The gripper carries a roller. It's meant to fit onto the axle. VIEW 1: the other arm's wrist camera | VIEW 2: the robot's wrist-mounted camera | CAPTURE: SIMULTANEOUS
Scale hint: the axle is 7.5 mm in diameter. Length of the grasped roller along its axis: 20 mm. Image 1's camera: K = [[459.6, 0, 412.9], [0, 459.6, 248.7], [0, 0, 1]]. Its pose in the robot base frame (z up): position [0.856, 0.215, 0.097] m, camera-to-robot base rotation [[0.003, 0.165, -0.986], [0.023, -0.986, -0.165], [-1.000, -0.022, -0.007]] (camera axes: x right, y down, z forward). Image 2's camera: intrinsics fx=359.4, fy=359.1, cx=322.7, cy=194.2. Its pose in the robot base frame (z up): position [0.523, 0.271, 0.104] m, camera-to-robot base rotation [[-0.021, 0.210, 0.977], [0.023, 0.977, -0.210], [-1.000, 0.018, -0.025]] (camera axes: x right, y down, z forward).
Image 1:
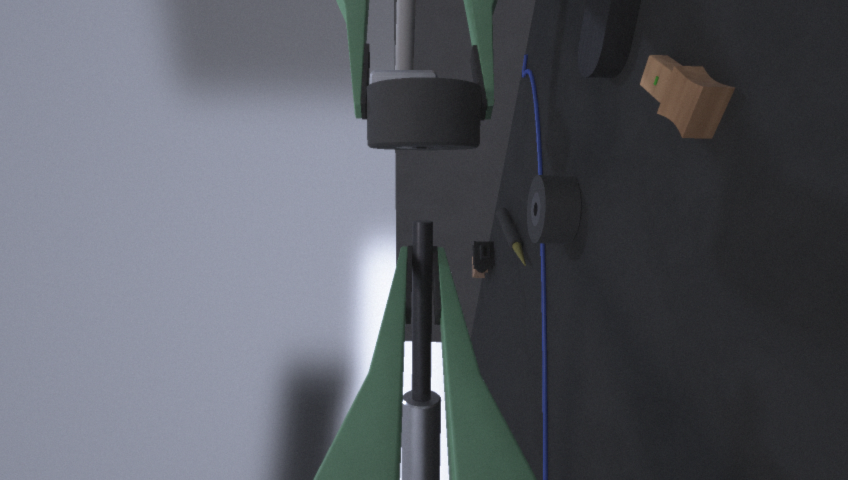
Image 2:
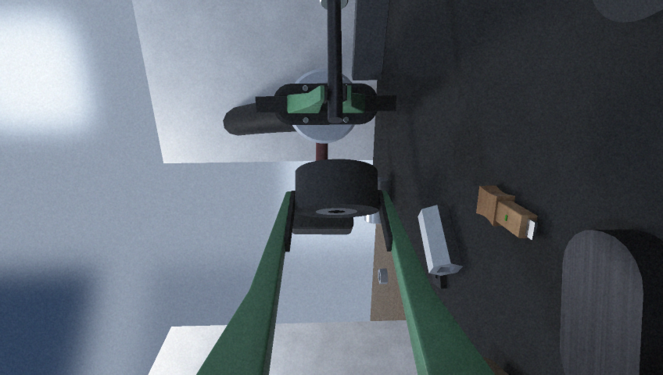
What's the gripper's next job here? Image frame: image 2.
It's lined up and straight, so push it straight on.
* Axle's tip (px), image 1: [422, 221]
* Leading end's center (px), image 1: [423, 147]
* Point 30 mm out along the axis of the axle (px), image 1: [423, 136]
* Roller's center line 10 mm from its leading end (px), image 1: [423, 118]
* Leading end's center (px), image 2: [336, 171]
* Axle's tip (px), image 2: [335, 120]
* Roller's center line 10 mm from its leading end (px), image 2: [336, 191]
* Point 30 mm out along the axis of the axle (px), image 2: [336, 178]
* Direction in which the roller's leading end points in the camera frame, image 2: [0.00, -0.98, 0.21]
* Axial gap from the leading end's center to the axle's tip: 26.1 mm
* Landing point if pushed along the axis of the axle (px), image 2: [335, 120]
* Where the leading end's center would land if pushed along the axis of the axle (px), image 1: [422, 221]
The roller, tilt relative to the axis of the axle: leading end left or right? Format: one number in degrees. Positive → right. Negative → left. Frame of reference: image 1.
0
